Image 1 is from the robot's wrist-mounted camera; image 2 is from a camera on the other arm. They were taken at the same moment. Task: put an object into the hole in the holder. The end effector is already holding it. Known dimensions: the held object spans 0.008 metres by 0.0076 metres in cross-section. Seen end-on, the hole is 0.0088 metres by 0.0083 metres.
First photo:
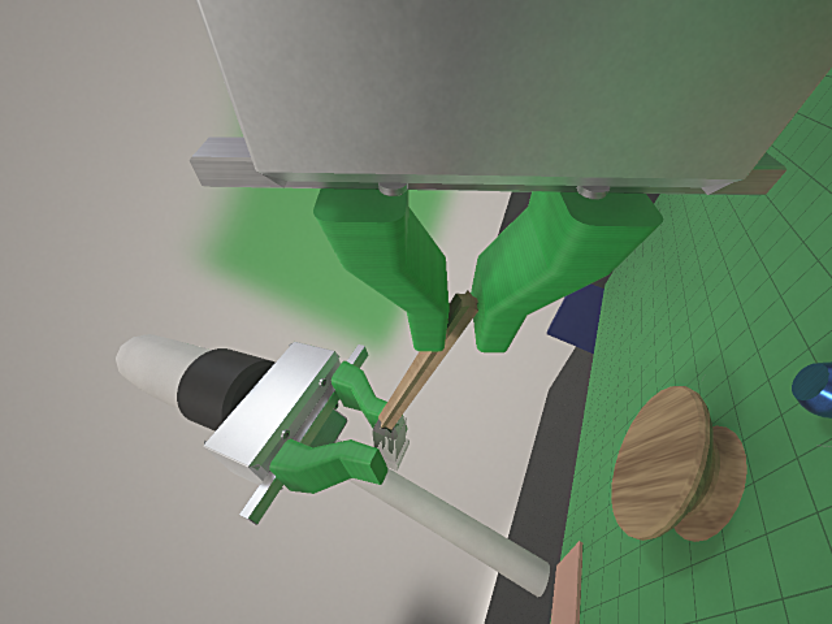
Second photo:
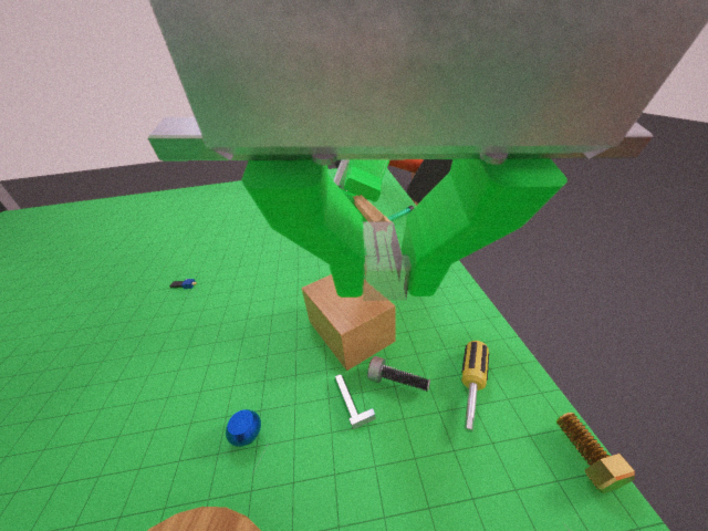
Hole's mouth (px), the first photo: (389, 424)
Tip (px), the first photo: (386, 421)
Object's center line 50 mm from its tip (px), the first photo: (427, 361)
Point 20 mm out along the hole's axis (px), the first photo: (388, 402)
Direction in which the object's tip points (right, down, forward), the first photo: [-0.34, 0.63, 0.70]
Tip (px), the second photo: (382, 224)
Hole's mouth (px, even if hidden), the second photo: (377, 234)
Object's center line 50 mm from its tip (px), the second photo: (364, 206)
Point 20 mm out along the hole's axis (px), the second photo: (373, 211)
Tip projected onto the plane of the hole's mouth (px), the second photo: (384, 234)
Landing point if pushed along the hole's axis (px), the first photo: (386, 429)
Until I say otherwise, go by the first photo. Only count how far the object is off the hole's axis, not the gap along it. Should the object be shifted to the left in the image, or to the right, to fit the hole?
It should be shifted to the right.
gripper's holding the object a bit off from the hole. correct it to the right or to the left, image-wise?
to the right
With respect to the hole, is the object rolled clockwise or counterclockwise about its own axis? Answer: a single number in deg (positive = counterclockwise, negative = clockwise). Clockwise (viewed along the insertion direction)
23
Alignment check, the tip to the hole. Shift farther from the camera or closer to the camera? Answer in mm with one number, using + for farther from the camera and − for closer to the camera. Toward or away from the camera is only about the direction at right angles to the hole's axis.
2.5
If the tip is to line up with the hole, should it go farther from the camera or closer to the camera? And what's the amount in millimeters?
Farther, 2.5 mm
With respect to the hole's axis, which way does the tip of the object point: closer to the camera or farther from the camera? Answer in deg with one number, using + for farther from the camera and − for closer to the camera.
3
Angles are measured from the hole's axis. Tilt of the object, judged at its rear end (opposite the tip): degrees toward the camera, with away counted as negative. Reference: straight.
3°
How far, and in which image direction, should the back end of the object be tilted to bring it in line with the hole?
17° to the left
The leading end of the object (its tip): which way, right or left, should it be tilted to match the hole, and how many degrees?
Right, 17°
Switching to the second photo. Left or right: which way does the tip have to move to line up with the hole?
Left
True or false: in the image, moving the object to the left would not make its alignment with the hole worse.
True
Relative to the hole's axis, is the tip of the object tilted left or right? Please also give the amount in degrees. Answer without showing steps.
Right, 9 degrees
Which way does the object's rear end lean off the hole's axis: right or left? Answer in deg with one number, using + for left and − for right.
9
